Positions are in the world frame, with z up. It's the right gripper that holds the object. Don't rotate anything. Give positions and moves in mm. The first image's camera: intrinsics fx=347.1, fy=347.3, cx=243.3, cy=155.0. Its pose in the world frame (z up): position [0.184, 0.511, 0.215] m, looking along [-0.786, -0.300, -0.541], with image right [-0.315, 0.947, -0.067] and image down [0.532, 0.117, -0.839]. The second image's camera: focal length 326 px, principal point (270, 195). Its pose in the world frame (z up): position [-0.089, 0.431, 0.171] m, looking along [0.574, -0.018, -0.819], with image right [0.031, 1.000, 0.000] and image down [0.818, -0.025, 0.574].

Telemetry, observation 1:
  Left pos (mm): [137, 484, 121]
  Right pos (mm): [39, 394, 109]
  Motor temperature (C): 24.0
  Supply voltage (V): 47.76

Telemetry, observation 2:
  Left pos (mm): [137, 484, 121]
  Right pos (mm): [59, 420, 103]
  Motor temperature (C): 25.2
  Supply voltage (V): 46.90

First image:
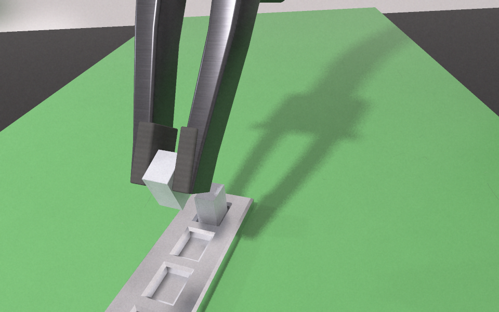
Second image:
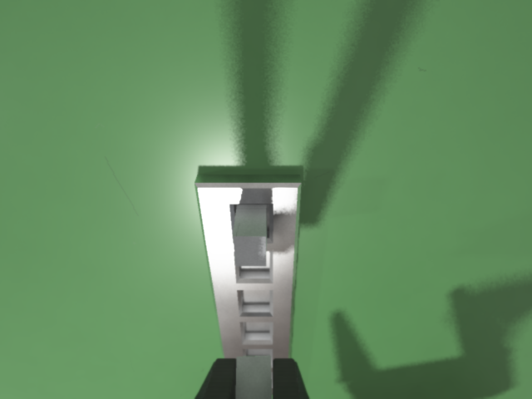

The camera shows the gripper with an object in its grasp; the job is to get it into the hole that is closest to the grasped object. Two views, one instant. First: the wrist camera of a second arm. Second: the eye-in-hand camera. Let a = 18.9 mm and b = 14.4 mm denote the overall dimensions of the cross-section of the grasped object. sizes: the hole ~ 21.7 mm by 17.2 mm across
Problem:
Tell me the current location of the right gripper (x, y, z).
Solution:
[59, 420, 103]

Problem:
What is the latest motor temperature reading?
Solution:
25.2 C

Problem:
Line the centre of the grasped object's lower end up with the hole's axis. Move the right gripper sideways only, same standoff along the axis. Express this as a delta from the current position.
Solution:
[-7, -2, 0]

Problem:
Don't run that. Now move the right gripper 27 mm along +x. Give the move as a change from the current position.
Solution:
[27, 0, 0]
